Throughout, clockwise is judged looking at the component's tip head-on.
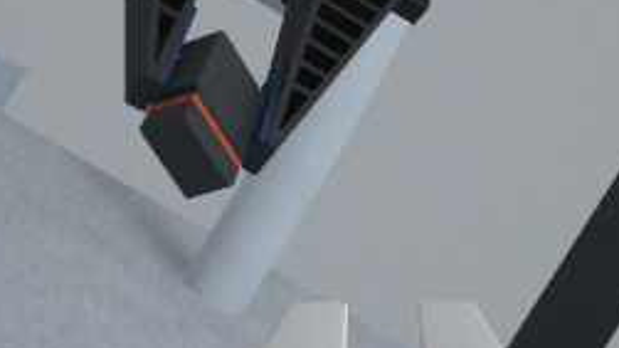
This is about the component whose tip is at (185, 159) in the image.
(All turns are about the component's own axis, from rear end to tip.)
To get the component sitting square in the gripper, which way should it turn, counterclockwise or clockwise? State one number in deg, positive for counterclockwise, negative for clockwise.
+30.4

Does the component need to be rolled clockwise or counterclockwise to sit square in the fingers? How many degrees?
30.4° counterclockwise
